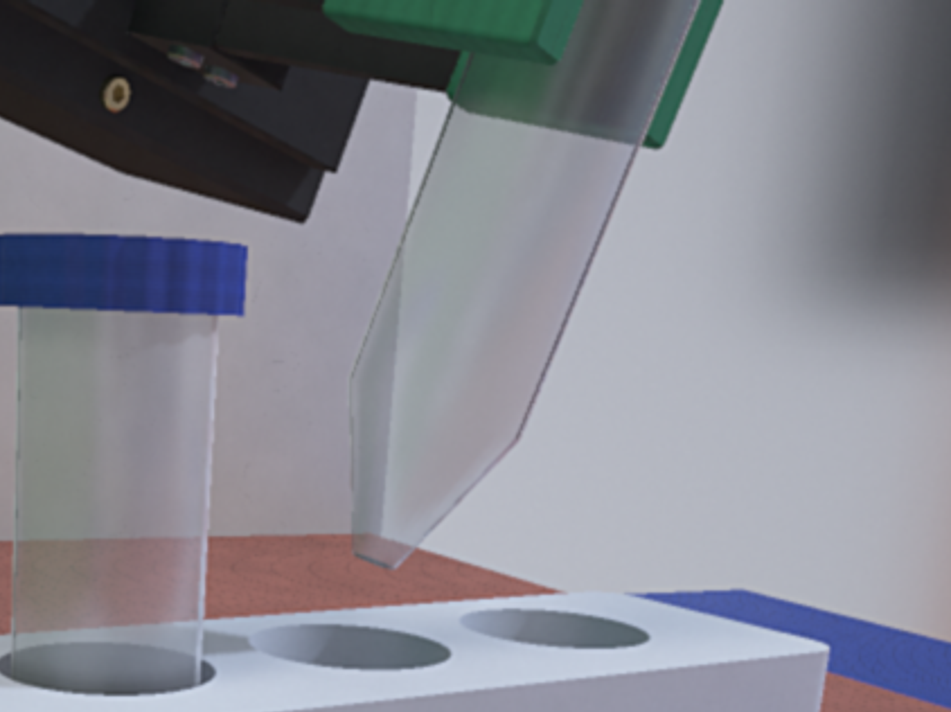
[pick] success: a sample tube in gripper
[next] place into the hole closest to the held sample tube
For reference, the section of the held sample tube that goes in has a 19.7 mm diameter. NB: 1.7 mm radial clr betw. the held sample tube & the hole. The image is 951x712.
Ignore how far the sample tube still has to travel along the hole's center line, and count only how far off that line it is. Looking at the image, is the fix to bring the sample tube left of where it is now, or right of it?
The fix is to bring it left.
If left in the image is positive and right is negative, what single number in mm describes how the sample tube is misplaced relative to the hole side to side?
-2.0 mm
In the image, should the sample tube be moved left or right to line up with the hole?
Left
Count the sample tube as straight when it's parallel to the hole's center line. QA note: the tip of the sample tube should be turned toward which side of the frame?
Right
